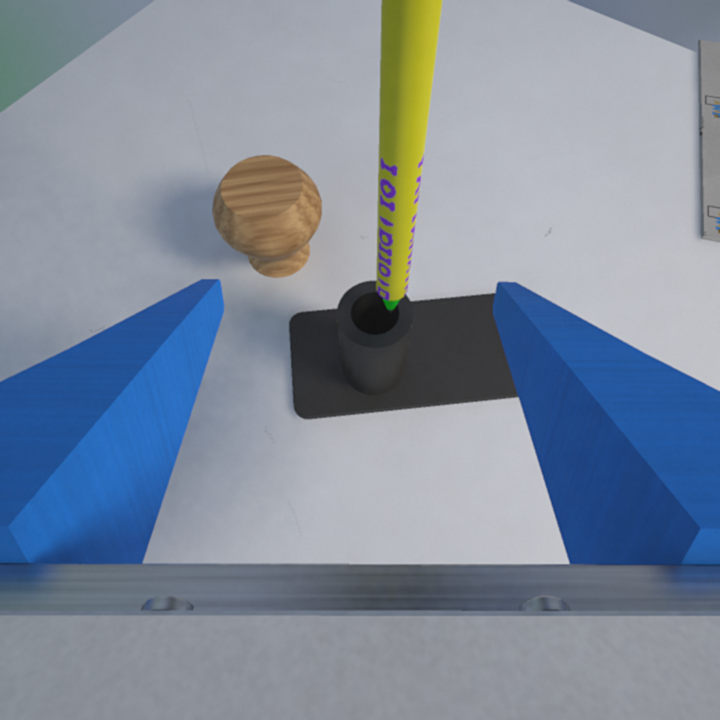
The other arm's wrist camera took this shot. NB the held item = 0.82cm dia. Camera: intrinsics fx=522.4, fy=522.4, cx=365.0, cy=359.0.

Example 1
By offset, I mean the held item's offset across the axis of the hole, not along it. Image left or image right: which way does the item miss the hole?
Image right

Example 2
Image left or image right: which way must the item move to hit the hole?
Image left

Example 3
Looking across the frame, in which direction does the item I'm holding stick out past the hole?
To the right.
